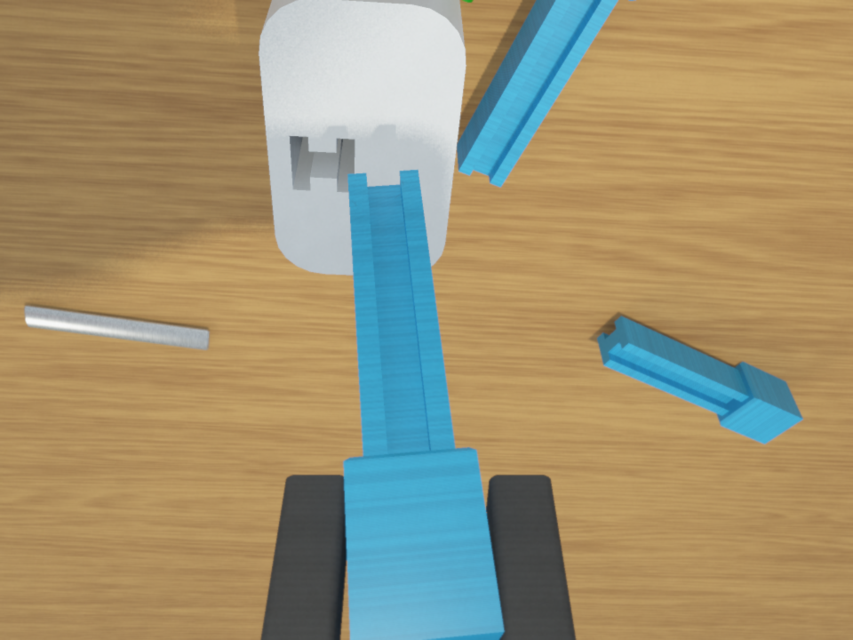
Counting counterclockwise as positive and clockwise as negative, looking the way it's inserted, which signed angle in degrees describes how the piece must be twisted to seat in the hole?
-4°
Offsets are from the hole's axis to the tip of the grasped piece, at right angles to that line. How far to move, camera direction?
7 mm away from the camera.
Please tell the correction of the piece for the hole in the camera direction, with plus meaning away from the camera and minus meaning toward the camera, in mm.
+7 mm
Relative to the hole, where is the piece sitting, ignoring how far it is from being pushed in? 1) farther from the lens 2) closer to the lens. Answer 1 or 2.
2
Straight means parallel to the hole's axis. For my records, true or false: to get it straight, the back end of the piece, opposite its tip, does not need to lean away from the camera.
True
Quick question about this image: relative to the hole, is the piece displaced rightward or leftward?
It's displaced rightward.
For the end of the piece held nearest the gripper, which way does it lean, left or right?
right
